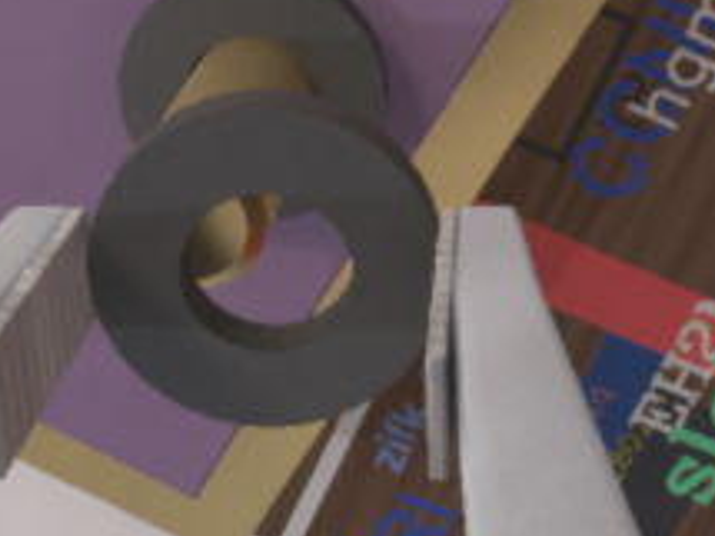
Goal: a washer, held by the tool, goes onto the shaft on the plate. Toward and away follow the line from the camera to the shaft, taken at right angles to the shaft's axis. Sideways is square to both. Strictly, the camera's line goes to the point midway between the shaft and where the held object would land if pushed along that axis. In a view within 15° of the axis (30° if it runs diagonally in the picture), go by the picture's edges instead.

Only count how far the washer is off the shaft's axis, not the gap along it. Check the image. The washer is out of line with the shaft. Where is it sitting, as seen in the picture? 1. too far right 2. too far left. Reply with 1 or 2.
1
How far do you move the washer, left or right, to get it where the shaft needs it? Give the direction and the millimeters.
9.6 mm left
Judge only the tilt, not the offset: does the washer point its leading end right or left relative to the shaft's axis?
Left
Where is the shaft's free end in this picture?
(186,225)
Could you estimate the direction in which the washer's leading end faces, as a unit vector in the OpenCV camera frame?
[-0.05, -0.37, 0.93]
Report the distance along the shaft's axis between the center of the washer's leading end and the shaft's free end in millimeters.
2.5 mm
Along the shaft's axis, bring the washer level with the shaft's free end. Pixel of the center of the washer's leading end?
(275,240)
